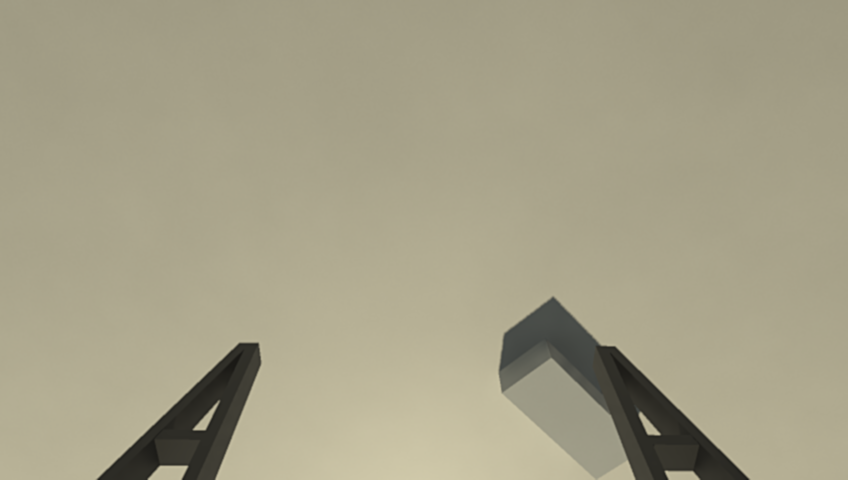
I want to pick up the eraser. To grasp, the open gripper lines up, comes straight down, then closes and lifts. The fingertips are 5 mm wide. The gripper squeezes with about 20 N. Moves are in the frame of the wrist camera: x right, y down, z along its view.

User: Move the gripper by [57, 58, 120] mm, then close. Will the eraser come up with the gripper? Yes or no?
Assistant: No

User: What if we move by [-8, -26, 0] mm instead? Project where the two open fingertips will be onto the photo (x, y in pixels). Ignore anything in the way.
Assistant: [218, 219] and [552, 222]

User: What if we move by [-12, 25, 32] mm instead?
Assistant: [245, 431] and [509, 434]

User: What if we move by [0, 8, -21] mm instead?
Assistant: [226, 423] and [629, 427]
